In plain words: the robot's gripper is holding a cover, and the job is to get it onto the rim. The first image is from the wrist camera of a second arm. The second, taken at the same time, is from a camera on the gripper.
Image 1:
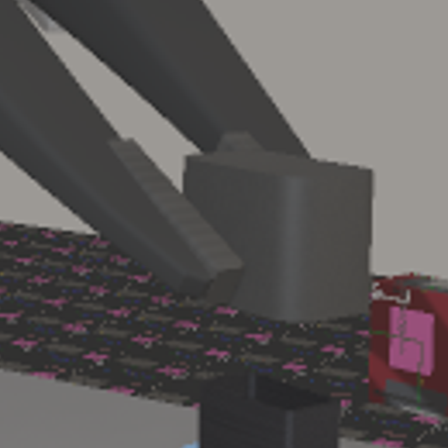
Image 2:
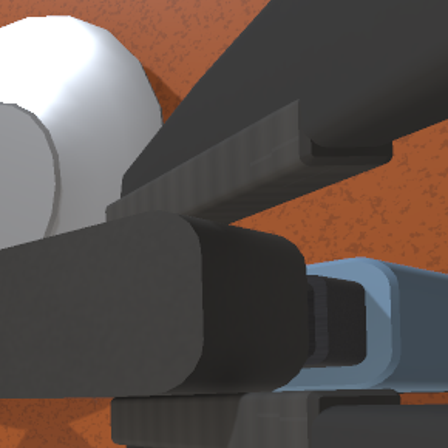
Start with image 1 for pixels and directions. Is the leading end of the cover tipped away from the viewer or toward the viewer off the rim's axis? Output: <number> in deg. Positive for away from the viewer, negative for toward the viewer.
0.0
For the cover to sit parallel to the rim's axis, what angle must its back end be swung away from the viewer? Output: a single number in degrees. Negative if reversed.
0.0
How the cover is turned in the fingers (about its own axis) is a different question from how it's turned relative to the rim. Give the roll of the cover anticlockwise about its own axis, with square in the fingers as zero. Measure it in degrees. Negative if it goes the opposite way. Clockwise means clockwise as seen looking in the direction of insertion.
0.0
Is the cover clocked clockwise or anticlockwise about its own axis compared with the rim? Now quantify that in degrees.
0.0°
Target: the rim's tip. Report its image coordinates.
(269, 390)
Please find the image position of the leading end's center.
(272, 301)
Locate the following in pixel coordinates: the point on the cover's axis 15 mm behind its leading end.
(276, 194)
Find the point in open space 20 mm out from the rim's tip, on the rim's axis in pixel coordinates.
(274, 248)
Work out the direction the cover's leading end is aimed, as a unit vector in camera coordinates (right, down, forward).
[-0.04, 1.00, 0.00]
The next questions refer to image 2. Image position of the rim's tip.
(231, 327)
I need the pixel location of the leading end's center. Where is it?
(174, 323)
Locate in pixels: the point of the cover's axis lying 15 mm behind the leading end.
(93, 316)
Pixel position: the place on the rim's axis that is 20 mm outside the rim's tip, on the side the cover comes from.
(135, 320)
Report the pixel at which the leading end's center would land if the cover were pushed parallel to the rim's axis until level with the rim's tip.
(231, 327)
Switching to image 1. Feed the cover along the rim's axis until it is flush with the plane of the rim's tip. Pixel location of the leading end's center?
(269, 390)
